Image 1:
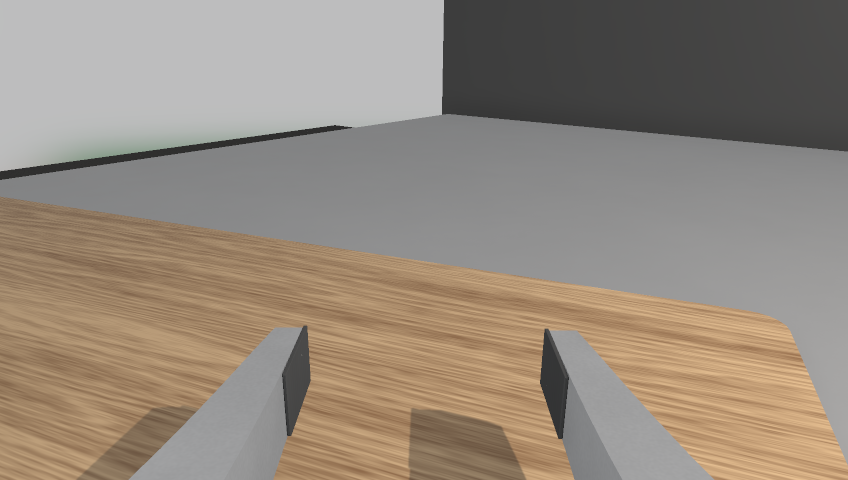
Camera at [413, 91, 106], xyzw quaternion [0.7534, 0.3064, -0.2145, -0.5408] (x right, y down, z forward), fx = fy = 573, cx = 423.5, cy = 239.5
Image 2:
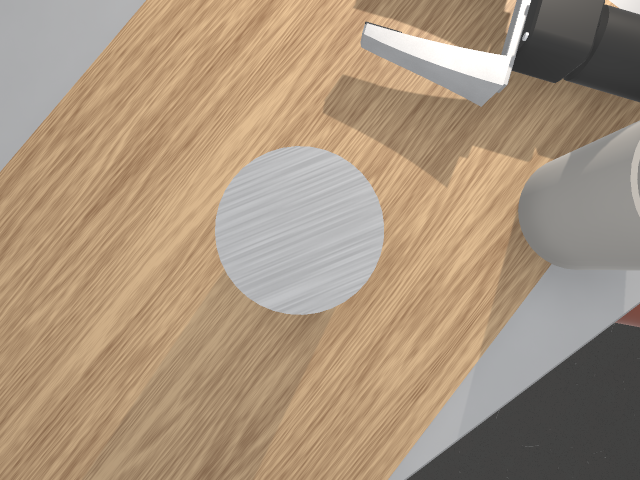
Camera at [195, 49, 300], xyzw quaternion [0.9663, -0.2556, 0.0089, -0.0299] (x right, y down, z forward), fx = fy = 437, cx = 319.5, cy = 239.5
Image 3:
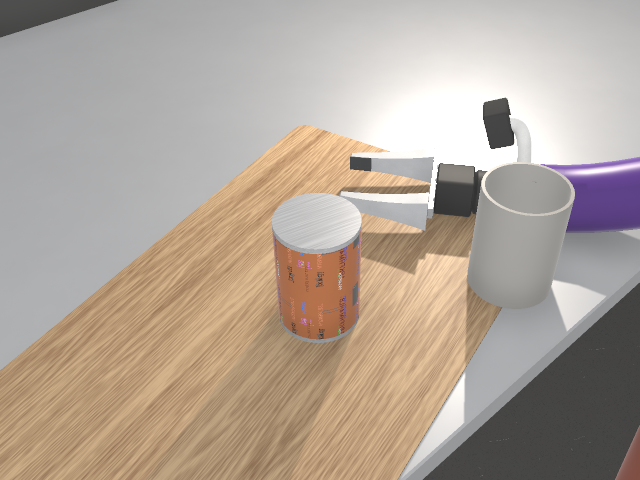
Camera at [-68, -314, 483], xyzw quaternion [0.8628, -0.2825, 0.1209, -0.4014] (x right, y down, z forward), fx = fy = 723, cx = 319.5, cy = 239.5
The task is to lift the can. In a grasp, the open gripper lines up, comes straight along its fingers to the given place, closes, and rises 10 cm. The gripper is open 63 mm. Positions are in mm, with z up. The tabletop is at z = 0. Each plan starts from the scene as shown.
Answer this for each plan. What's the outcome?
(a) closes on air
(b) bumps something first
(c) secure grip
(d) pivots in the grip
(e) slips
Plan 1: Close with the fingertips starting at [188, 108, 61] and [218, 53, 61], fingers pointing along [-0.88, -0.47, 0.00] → b
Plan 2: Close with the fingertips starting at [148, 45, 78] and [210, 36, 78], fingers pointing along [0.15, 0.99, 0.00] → b
